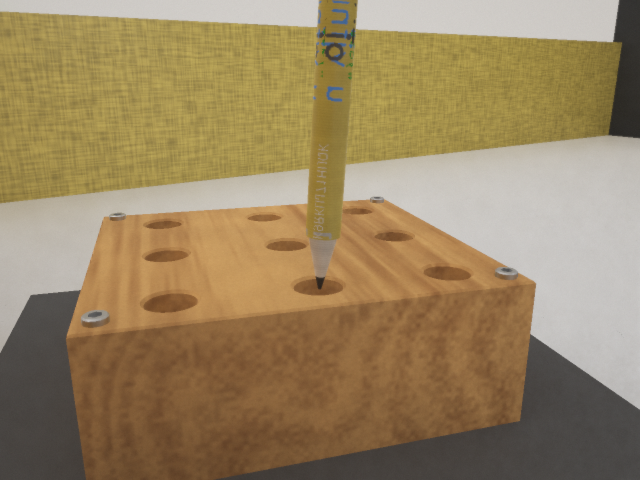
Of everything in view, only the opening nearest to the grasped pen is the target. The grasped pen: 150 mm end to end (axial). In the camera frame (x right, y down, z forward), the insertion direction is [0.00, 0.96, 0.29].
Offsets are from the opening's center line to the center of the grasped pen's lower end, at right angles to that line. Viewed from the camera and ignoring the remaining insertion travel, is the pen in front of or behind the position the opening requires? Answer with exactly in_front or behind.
in_front
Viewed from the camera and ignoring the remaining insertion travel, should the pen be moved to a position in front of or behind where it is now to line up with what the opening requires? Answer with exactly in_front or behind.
behind
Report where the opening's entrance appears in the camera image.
[318, 284]
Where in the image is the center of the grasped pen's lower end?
[319, 288]
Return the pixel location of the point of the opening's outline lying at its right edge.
[343, 284]
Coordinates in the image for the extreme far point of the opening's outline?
[318, 276]
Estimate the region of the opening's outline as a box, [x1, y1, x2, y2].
[293, 276, 343, 294]
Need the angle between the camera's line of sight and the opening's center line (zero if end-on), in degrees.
69
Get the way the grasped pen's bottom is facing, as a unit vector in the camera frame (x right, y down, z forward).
[-0.06, 0.96, 0.28]
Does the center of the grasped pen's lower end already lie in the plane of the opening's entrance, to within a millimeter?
Yes
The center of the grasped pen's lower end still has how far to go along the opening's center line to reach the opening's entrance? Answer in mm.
0.2 mm
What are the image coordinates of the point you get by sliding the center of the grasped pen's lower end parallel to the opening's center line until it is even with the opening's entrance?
[319, 289]
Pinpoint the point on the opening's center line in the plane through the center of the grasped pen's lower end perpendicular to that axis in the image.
[318, 284]
